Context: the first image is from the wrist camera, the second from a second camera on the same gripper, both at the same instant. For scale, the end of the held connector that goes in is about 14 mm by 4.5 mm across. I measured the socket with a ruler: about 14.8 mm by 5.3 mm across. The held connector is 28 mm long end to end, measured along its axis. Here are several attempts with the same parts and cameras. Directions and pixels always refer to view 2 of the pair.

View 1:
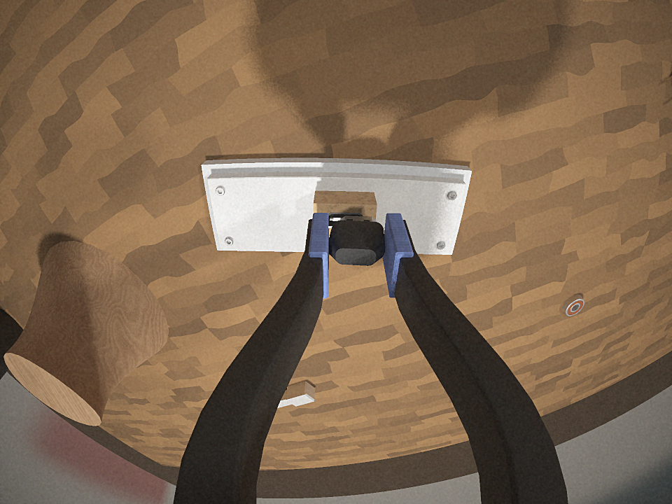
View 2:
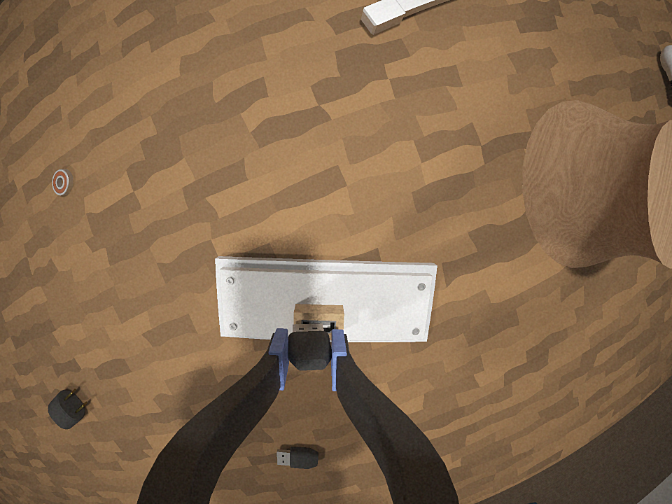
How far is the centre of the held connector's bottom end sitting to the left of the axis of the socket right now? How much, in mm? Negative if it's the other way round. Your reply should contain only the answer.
5.1

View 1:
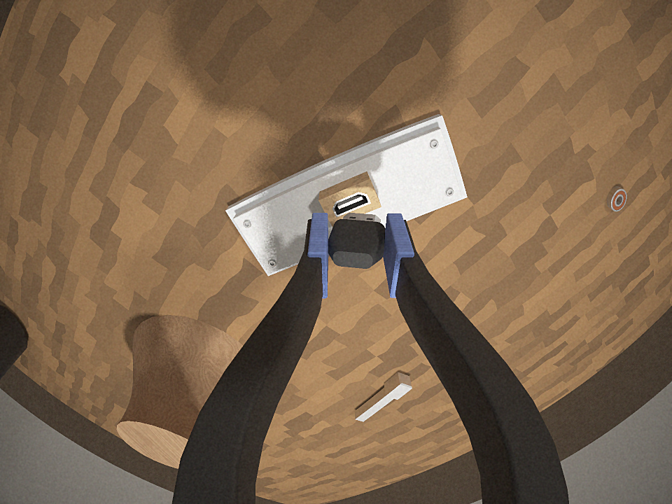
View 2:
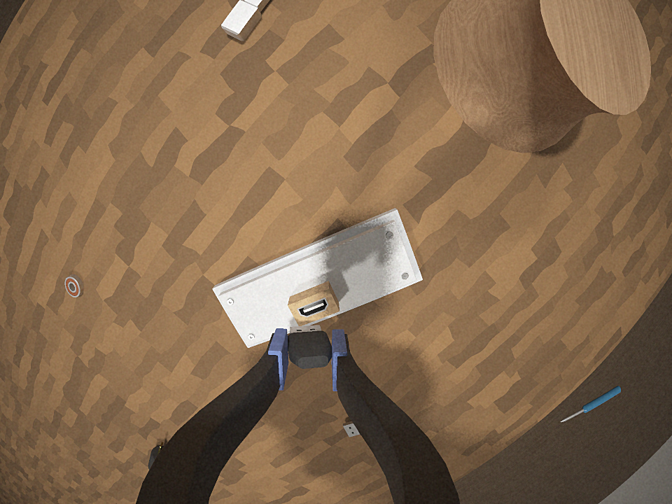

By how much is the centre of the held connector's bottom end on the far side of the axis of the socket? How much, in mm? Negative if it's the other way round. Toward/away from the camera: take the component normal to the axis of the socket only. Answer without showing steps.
2.1

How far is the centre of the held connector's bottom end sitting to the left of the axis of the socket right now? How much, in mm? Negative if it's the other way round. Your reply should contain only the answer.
3.3

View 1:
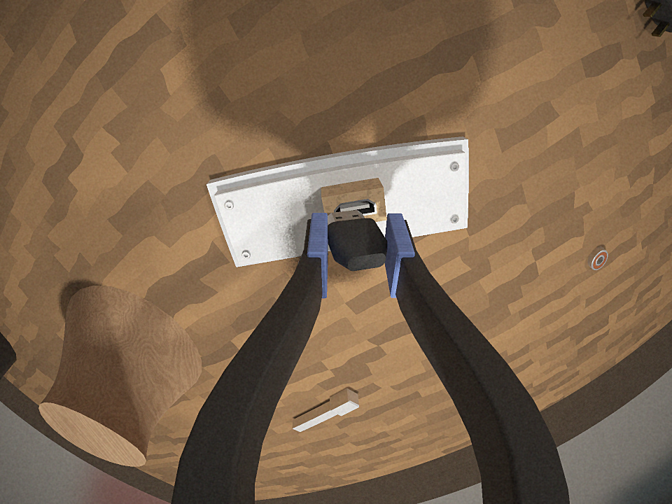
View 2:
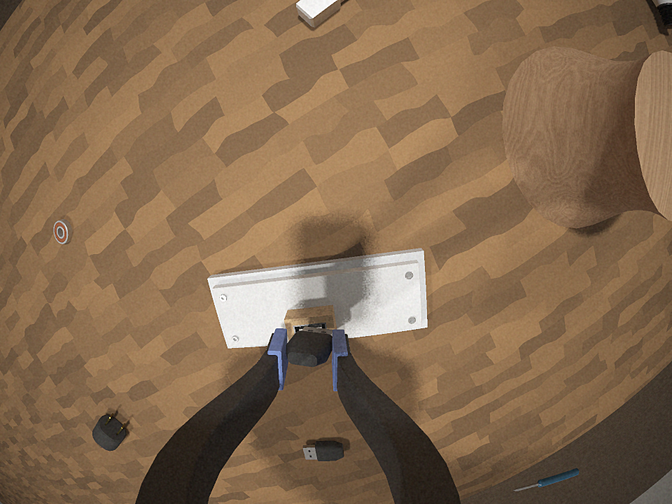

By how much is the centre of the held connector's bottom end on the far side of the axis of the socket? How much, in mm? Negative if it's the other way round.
-1.8

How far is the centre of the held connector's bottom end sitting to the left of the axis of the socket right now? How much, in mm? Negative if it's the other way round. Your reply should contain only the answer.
-4.3

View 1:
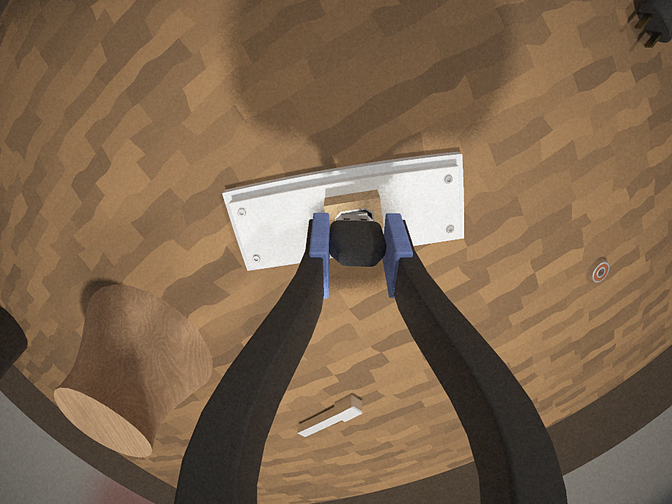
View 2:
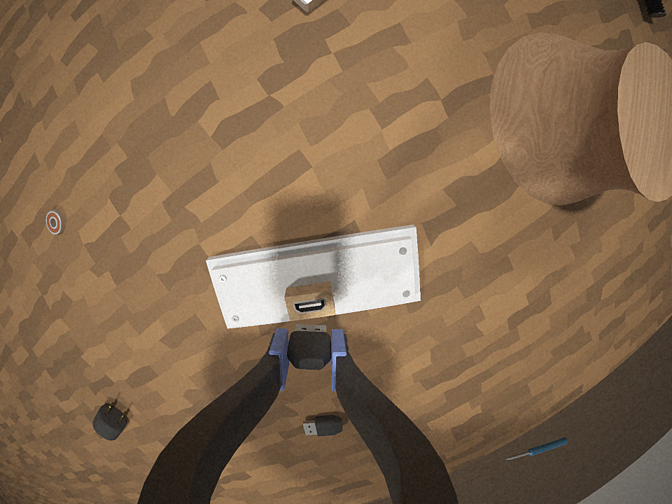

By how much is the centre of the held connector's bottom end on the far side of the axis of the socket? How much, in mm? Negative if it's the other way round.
4.4

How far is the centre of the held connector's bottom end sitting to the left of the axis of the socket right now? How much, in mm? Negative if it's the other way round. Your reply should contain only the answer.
-1.0

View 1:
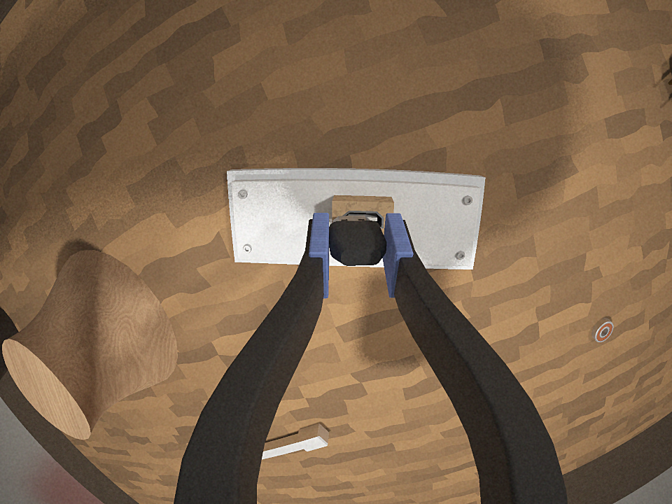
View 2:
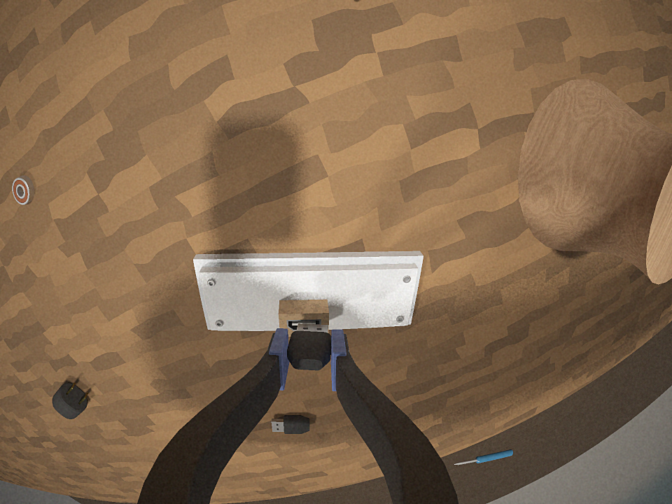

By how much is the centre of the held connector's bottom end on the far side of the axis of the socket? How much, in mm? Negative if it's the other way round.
0.0

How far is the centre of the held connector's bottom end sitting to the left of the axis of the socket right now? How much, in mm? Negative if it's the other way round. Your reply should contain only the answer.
-4.2
